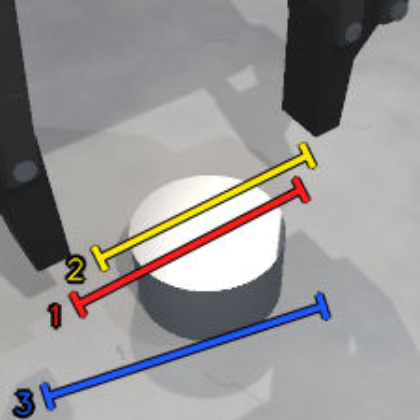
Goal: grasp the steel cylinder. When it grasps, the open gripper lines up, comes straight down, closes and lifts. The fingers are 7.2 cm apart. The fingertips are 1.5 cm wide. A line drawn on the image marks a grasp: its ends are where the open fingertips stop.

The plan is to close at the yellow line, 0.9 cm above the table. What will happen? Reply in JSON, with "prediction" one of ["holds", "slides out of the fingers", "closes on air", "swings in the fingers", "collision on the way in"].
{"prediction": "slides out of the fingers"}
